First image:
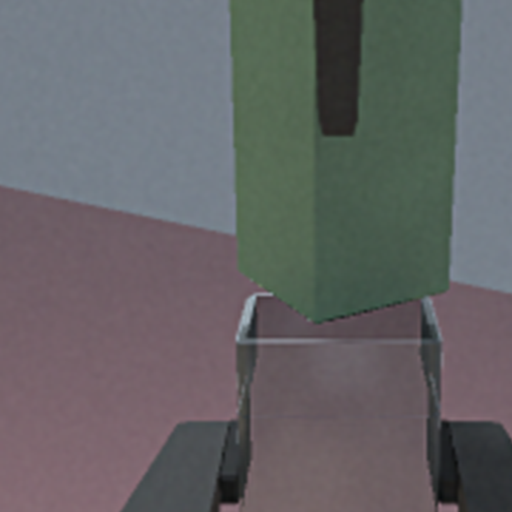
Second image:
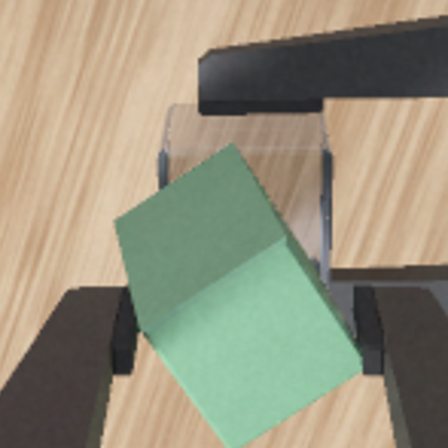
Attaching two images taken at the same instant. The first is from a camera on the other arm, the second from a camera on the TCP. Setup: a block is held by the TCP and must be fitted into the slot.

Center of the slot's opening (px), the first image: [338, 315]
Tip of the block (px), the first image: [341, 284]
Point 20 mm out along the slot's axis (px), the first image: [338, 157]
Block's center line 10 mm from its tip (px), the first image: [341, 211]
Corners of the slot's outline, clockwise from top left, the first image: [256, 295], [421, 295], [432, 338], [245, 338]
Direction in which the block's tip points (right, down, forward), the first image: [0.01, 0.89, 0.46]
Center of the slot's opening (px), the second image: [245, 230]
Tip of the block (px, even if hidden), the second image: [210, 235]
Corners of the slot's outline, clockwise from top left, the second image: [165, 156], [324, 155], [321, 302], [169, 302]
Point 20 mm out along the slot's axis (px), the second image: [245, 283]
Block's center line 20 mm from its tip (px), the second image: [232, 287]
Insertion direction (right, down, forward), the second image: [0.04, -0.38, 0.93]
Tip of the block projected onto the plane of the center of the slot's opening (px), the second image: [210, 228]
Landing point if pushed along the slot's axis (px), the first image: [341, 306]

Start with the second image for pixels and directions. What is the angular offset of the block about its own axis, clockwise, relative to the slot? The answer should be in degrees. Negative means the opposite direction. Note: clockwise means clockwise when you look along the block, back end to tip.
-32

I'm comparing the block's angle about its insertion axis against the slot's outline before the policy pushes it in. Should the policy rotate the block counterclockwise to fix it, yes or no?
No.

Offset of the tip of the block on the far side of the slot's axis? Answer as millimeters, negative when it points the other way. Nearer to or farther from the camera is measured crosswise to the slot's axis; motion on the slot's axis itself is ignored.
-0.2

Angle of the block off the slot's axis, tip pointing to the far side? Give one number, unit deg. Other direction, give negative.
1

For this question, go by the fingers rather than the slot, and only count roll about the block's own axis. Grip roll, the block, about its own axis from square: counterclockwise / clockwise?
Counterclockwise

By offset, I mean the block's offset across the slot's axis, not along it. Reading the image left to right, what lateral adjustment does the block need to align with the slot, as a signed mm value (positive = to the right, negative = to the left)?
+5.0 mm
